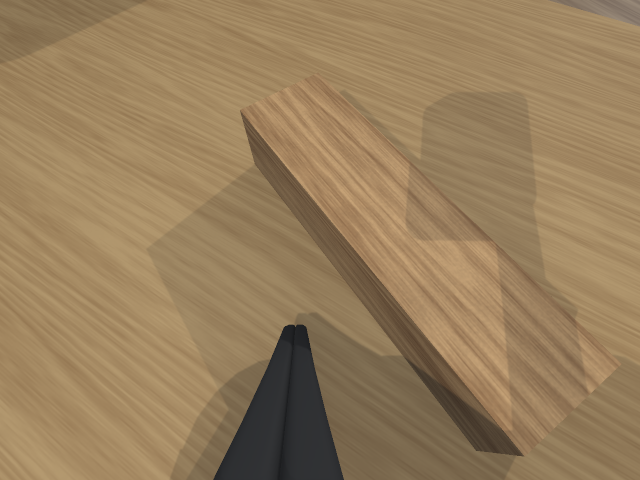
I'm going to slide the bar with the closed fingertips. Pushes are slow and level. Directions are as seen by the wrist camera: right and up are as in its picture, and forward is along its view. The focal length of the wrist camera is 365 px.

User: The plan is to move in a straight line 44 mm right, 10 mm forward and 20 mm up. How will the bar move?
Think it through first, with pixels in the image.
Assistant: The push goes from (296, 333) to (425, 266).
In the image, it goes mostly right.
The center of mass is at (386, 235). Projected to the push's height, it's at (382, 249).
The push's line passes below the center of mass.
Pushing right, below the center of mass, turns it counterclockwise.
Answer: It slides, and turns counterclockwise by about 25° (seen from above).

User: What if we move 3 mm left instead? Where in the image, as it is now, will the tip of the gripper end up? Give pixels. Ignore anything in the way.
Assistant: (285, 333)

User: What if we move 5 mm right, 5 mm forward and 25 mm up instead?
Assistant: (311, 253)
